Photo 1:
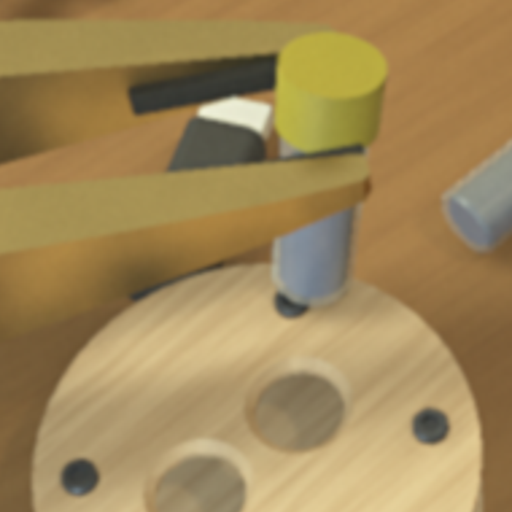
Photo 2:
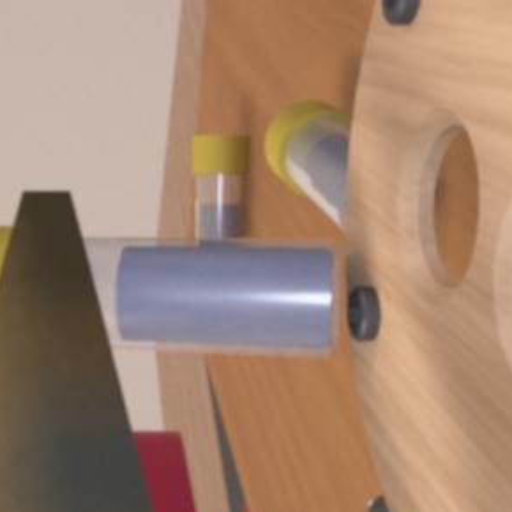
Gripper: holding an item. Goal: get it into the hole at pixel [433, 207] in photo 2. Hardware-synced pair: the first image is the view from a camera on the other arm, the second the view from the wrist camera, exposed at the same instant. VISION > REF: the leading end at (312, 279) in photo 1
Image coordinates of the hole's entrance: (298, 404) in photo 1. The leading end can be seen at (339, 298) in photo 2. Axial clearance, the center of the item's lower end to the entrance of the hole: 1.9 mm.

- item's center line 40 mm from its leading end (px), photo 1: (330, 89)
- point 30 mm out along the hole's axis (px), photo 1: (278, 309)
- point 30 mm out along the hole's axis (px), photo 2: (103, 207)
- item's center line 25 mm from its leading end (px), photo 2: (124, 293)
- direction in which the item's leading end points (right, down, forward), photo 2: [0.96, 0.02, -0.29]
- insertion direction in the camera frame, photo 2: [1.00, 0.00, 0.00]
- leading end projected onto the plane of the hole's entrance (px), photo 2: (356, 298)
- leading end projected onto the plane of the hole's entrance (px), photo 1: (313, 286)
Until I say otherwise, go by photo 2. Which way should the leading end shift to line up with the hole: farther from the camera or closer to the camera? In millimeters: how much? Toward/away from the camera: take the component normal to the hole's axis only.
closer, 20.6 mm
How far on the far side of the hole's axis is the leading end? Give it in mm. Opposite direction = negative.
+20.6
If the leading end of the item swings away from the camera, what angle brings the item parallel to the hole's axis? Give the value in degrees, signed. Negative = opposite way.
+17
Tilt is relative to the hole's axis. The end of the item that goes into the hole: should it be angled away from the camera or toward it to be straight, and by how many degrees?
Away from the camera, 17°
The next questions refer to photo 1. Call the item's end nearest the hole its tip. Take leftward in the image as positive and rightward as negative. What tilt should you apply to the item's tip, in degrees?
-12°
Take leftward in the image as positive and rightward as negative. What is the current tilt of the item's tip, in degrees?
12°
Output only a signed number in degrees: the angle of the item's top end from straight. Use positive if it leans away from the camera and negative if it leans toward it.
13
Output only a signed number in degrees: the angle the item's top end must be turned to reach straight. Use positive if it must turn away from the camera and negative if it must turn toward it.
-13
